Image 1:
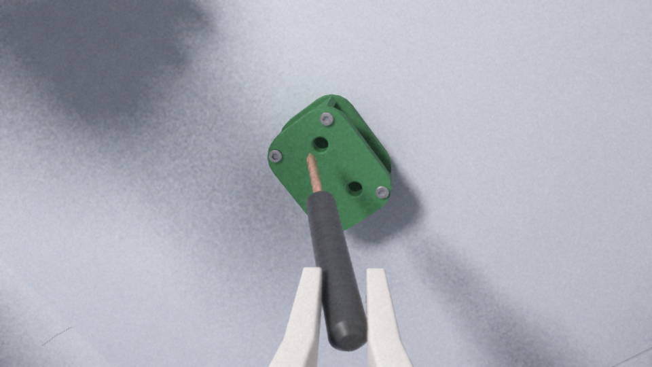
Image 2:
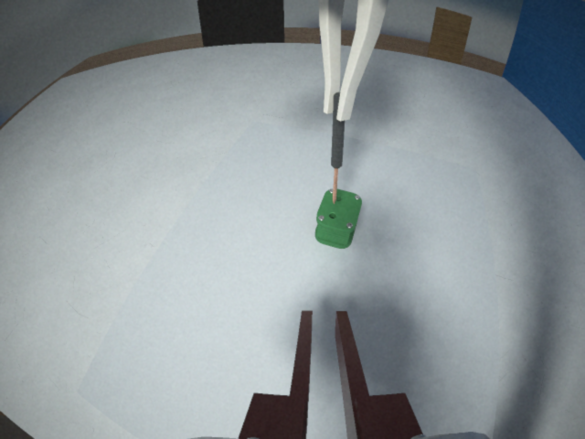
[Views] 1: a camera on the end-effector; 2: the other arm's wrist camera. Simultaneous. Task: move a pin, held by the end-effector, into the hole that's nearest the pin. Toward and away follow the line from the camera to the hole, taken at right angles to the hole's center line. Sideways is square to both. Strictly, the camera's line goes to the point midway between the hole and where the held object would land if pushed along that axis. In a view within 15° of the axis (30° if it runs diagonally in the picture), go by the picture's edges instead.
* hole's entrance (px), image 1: (320, 145)
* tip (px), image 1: (309, 153)
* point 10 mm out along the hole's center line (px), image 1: (316, 153)
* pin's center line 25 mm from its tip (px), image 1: (317, 188)
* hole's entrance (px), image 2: (332, 215)
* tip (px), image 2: (334, 204)
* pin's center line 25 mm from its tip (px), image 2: (335, 176)
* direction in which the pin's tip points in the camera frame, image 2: [0.02, 0.83, 0.56]
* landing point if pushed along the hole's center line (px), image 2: (332, 217)
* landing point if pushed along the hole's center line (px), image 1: (316, 139)
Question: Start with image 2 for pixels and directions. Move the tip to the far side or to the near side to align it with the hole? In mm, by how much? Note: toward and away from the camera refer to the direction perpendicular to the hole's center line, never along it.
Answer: 2.5 mm to the far side
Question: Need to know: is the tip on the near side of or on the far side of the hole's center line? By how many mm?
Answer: 2.5 mm to the near side
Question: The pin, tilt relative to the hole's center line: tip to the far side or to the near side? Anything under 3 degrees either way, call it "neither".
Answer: near side
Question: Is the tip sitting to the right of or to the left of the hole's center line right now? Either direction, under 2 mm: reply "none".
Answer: none
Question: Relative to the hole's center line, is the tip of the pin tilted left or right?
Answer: right
